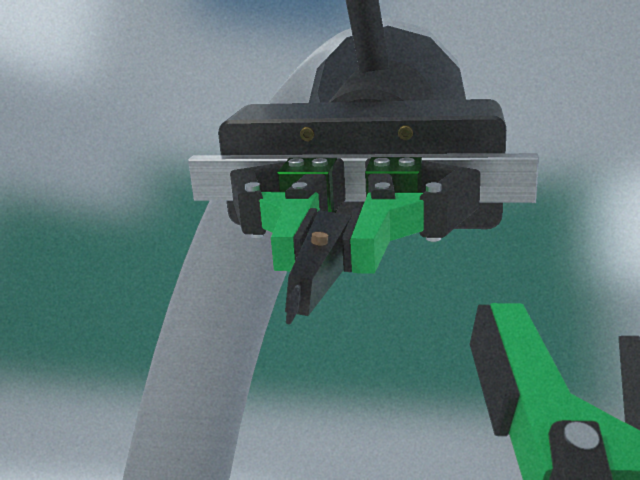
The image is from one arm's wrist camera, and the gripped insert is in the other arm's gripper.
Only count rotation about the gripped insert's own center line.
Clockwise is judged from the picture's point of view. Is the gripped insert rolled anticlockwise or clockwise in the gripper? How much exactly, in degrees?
Clockwise, 8.5°

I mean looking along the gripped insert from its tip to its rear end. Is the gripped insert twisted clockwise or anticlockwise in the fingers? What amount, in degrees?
Clockwise, 8.5°

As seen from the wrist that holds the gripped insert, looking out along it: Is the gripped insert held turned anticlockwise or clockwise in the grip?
Anticlockwise

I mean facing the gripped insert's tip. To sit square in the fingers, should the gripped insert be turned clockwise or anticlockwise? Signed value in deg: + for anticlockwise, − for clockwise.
8.5
